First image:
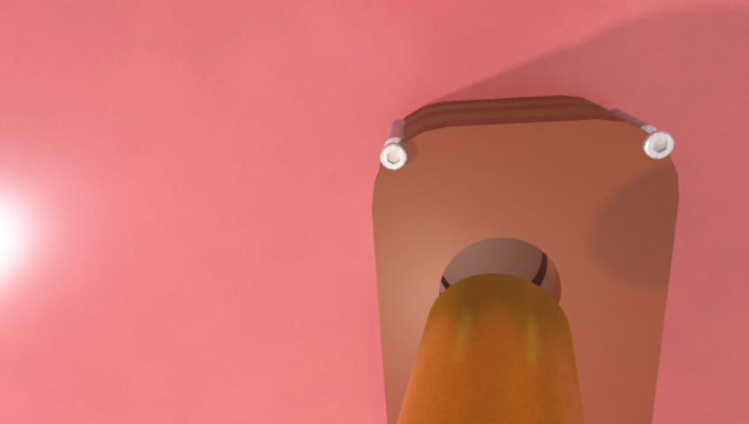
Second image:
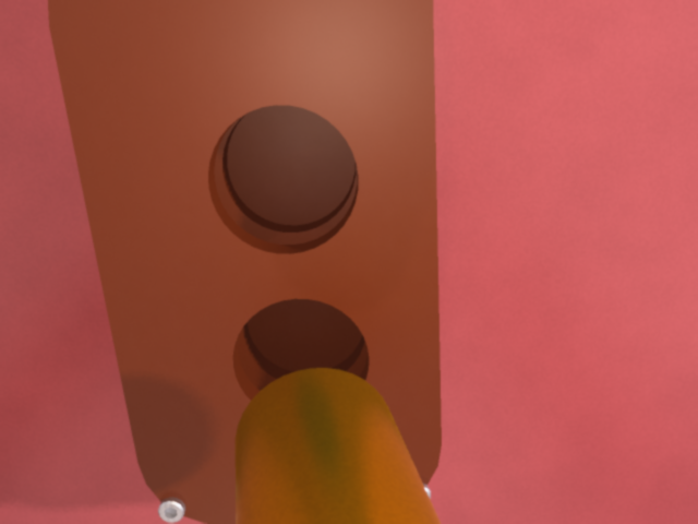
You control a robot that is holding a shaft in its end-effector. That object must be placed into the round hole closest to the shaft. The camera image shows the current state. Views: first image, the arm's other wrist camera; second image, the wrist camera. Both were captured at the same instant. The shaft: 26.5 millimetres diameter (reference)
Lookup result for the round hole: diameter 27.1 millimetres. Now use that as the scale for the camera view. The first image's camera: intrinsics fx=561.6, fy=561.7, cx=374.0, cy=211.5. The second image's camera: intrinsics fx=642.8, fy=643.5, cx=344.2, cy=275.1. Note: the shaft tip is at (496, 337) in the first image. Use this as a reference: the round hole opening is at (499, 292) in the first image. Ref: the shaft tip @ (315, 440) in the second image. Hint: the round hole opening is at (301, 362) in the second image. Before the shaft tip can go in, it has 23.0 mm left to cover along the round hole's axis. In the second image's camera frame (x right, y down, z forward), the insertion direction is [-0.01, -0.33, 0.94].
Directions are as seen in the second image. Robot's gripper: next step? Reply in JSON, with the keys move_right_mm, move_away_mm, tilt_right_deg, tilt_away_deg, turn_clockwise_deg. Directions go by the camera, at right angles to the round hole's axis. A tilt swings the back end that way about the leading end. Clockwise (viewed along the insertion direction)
{"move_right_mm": -3.8, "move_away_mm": -2.4, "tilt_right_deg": -9, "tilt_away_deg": 2, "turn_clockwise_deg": 0}
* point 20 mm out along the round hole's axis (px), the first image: (512, 342)
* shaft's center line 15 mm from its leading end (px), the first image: (492, 388)
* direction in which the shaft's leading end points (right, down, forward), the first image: [0.23, -0.35, 0.91]
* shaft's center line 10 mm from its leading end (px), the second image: (323, 476)
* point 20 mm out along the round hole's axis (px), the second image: (294, 416)
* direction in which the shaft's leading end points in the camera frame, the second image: [-0.16, -0.31, 0.94]
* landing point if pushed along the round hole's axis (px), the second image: (319, 374)
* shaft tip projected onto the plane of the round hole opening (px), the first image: (484, 281)
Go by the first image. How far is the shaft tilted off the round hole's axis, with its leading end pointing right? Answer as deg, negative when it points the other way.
9
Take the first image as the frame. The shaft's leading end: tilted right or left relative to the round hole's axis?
right
